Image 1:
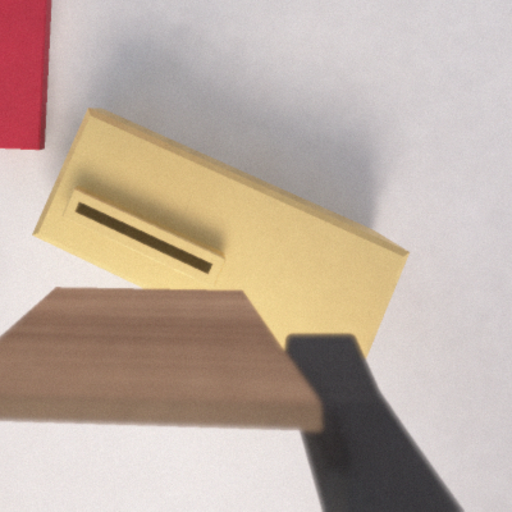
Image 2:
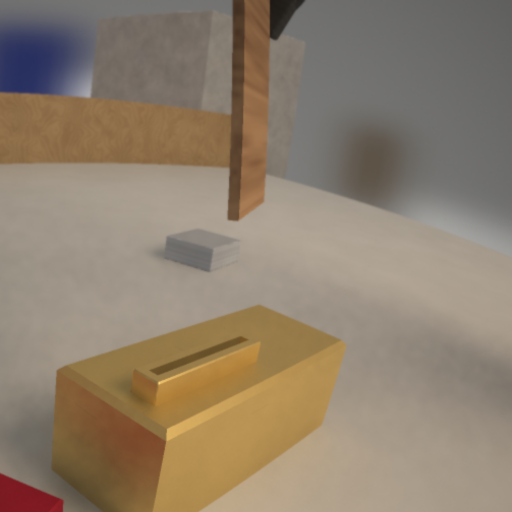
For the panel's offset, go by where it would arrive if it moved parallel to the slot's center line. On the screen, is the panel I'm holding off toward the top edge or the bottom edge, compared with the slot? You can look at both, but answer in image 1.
bottom

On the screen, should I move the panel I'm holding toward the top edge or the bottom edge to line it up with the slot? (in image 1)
top

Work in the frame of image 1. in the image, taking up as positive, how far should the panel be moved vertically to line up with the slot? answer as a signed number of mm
+4.2 mm

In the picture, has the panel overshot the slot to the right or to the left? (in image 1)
It has overshot to the right.

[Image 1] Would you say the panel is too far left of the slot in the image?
No

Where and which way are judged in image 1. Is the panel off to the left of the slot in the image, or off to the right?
It's off to the right.

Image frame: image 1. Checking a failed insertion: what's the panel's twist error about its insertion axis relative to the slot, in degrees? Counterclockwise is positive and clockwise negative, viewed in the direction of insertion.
24°

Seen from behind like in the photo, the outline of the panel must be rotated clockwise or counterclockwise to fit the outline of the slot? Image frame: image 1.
clockwise

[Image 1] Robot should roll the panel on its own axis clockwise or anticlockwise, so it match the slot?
clockwise

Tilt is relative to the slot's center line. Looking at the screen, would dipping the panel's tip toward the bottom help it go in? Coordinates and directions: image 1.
No
